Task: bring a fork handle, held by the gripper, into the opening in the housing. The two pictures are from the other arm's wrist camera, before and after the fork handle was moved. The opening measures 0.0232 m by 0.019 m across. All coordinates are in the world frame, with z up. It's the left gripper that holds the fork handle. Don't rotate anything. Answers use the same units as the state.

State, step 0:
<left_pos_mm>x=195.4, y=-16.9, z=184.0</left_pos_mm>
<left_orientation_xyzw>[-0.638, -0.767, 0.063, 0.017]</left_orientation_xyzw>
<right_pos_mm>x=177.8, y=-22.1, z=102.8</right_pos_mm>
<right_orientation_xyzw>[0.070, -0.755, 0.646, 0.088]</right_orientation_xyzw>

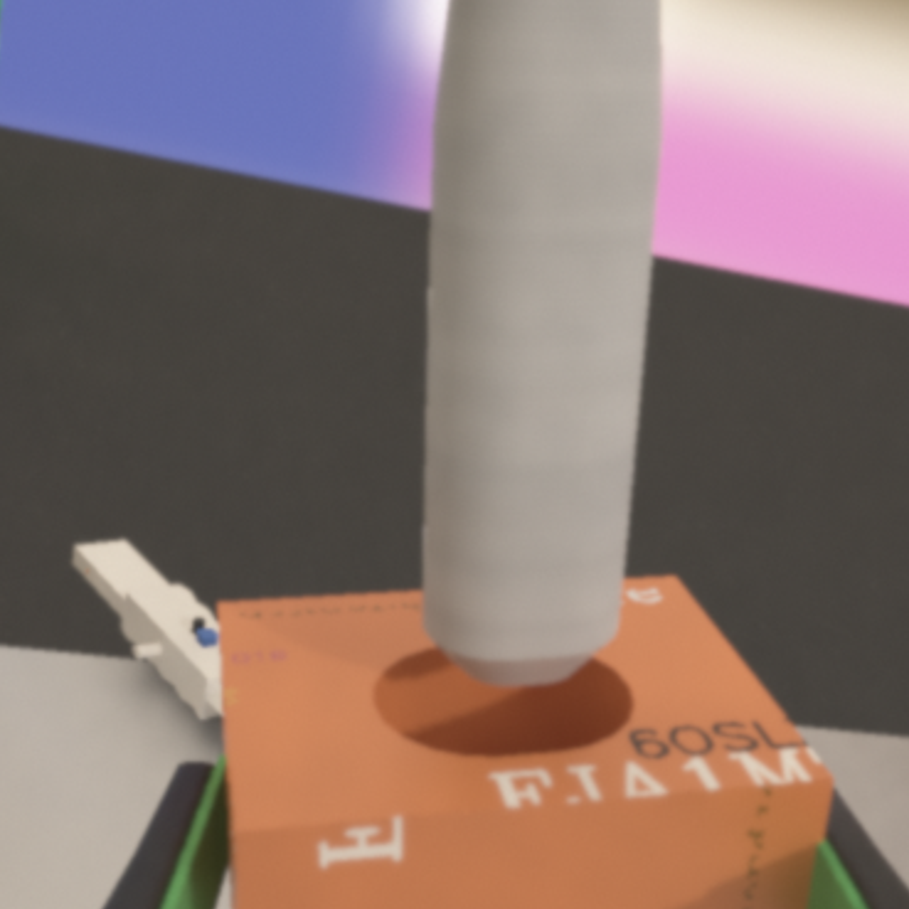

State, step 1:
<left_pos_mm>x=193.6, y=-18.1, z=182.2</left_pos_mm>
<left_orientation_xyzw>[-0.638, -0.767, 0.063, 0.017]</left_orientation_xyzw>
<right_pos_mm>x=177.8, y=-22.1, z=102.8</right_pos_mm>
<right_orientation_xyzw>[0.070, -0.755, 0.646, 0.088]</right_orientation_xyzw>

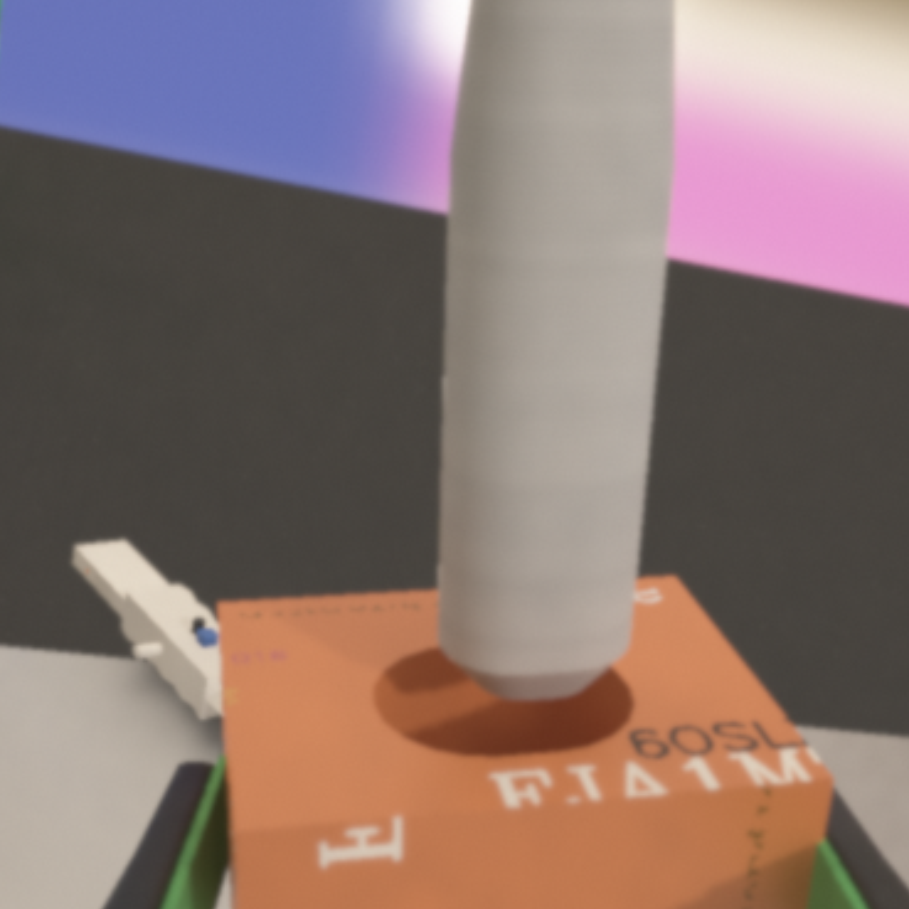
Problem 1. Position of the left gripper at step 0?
x=195.4, y=-16.9, z=184.0
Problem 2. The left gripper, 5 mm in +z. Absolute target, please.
x=193.6, y=-18.1, z=187.2
